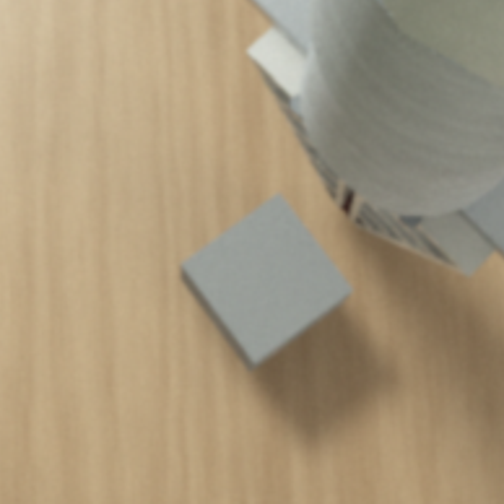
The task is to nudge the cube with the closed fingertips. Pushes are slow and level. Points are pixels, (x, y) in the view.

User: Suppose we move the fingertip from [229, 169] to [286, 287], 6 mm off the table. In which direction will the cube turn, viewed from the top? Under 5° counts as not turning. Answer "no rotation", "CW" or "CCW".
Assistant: CW
